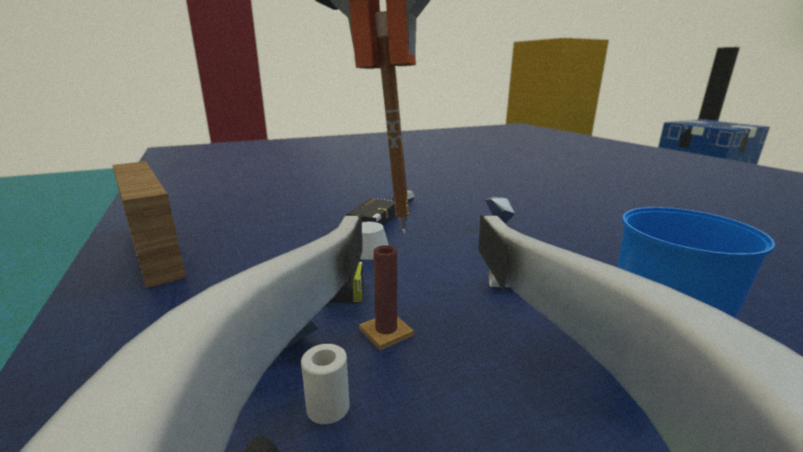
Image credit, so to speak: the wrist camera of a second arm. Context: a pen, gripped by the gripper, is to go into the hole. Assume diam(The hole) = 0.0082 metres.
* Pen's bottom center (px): (404, 232)
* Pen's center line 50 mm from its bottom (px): (395, 147)
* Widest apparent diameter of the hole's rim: 15 px
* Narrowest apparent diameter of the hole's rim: 6 px
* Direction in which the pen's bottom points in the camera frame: [0.09, 0.92, 0.38]
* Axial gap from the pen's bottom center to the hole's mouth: 2.0 mm
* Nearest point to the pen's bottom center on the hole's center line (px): (385, 246)
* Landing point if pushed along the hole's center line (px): (404, 235)

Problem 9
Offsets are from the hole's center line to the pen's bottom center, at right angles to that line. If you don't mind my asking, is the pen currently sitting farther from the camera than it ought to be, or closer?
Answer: farther

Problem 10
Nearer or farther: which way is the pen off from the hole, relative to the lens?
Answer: Farther

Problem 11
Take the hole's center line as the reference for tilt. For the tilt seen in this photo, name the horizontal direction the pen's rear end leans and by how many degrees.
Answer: Left, 6°

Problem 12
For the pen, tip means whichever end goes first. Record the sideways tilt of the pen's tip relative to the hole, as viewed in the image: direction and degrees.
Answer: Right, 6°
